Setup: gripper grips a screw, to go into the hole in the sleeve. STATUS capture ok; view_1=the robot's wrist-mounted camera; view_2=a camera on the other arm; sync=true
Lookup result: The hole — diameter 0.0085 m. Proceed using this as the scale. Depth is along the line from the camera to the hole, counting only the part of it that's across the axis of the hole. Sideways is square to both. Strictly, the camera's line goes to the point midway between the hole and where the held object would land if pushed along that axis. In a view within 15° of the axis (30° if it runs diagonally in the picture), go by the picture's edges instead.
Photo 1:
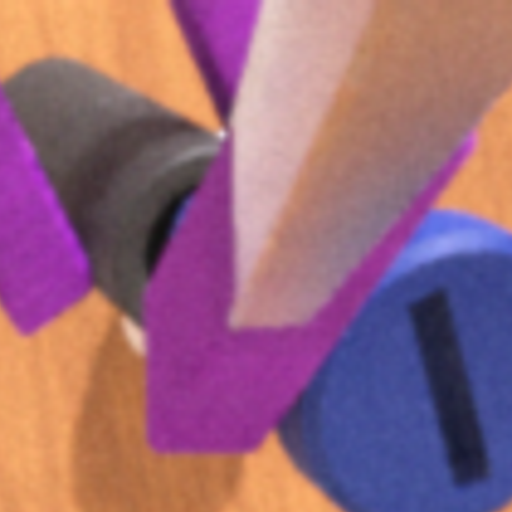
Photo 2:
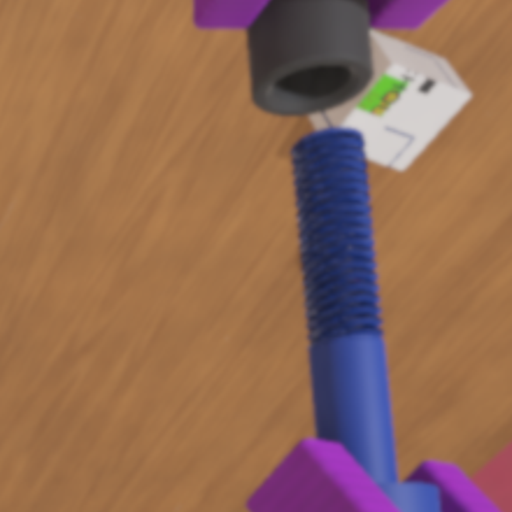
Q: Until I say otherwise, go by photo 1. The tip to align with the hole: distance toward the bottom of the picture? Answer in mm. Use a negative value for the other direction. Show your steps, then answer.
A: Tip at (224, 240), hole at (206, 250)
Gap along the axis ≈ 7.6 mm
Pushed straight in, it lands at (198, 222)
Its miss has a component of 28.0 px toward the top of the picture
Scale that way ≈ 15.62 px/mm
Offset = 28.0 / 15.62 = 1.8 mm
=> +1.8
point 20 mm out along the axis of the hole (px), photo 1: (279, 302)
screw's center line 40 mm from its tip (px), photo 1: (403, 360)
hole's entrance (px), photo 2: (311, 89)
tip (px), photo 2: (327, 142)
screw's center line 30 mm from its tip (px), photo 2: (350, 401)
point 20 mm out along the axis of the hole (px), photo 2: (326, 254)
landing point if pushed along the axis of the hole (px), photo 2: (321, 80)
